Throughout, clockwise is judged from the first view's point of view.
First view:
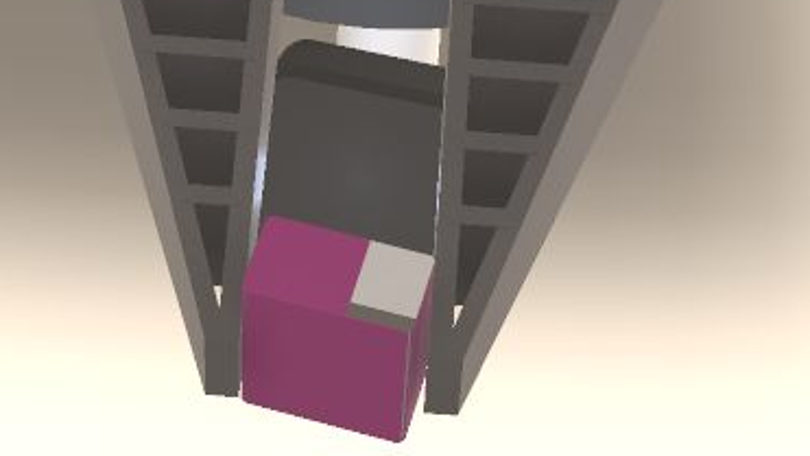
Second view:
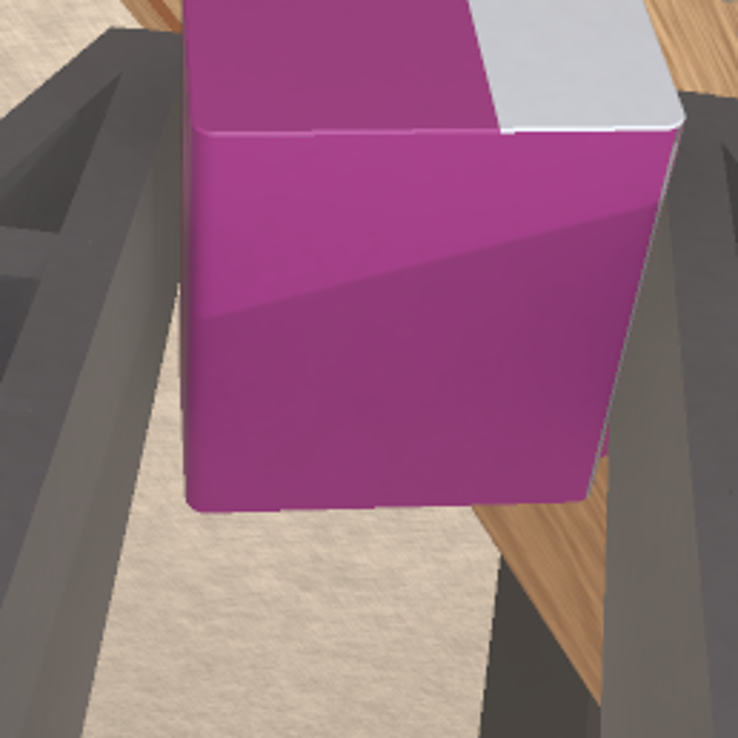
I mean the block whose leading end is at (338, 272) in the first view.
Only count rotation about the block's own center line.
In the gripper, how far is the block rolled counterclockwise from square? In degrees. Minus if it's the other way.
-11.7
